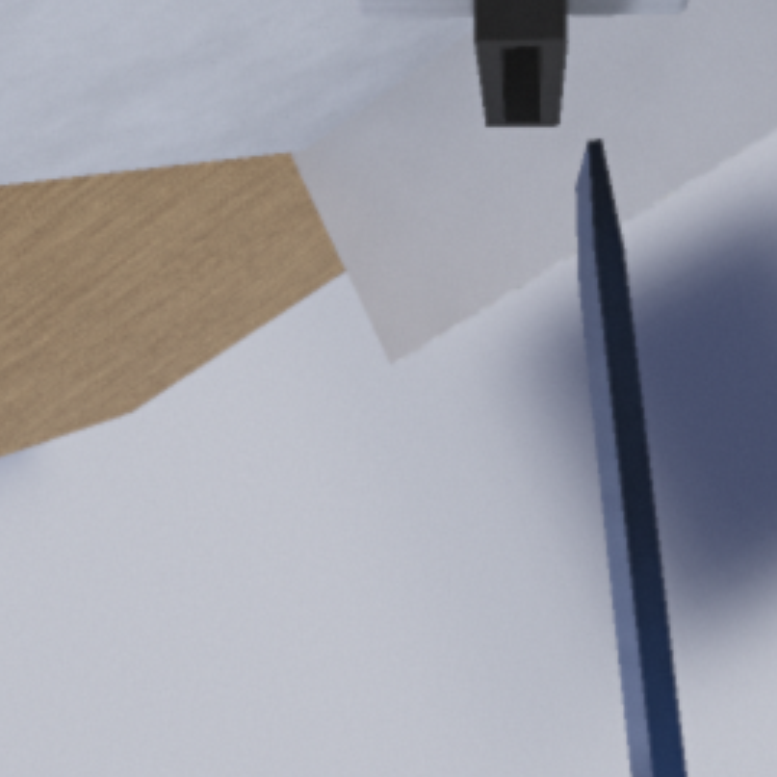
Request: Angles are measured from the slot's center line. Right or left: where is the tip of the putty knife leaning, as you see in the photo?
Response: left
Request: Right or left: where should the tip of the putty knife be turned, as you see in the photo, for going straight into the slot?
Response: right
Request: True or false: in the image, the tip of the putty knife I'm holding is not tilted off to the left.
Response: False
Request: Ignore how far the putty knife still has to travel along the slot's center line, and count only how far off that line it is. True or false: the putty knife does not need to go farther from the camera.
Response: True
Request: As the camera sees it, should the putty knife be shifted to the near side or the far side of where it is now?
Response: the near side
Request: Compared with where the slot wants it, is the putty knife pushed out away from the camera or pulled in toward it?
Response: Pushed out
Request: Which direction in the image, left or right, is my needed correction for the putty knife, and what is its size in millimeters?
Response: Left, 4.9 mm
